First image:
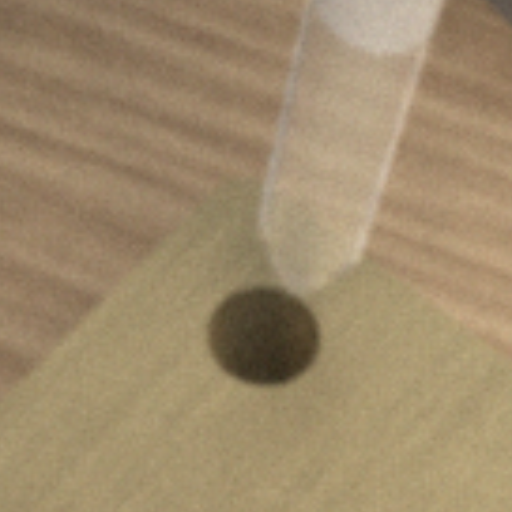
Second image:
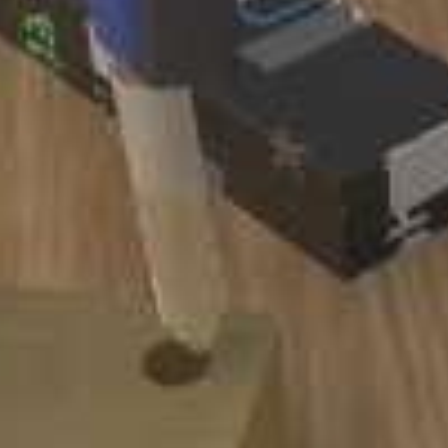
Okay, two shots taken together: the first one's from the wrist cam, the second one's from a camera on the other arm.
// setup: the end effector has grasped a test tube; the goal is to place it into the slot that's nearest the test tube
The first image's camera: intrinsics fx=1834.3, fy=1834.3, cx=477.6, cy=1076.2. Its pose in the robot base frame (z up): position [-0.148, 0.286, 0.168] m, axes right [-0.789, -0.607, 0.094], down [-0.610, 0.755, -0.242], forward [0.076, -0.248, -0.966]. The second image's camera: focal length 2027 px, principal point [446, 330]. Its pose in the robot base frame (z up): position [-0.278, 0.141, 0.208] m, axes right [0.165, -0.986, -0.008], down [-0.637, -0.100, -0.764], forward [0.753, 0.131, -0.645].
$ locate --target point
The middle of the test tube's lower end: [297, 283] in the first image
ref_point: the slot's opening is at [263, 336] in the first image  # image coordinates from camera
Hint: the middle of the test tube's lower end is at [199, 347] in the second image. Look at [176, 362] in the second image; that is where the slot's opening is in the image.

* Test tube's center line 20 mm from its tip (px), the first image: [338, 130]
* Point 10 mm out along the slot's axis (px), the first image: [261, 255]
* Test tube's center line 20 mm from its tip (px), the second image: [180, 246]
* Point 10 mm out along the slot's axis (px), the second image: [169, 304]
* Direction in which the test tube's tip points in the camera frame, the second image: [0.02, 0.64, 0.77]
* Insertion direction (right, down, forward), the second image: [0.01, 0.76, 0.64]
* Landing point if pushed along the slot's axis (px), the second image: [202, 368]
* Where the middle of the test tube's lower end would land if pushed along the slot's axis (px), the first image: [297, 311]
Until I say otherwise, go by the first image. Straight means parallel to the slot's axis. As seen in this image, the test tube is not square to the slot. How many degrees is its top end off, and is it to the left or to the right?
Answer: 8 degrees, to the right
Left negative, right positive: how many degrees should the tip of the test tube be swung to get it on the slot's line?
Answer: 8°
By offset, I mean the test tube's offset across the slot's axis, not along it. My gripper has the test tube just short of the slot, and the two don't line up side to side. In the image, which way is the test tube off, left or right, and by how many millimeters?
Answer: Right, 2.9 mm
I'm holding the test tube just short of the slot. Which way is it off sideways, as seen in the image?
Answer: Right.
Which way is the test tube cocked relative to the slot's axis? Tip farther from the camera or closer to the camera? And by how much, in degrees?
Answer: 6° farther
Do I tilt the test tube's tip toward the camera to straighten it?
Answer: Yes.
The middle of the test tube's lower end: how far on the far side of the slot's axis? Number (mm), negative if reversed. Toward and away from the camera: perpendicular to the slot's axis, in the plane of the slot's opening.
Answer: +2.5
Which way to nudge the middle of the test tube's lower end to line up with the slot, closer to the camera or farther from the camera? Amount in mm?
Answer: 2.5 mm closer
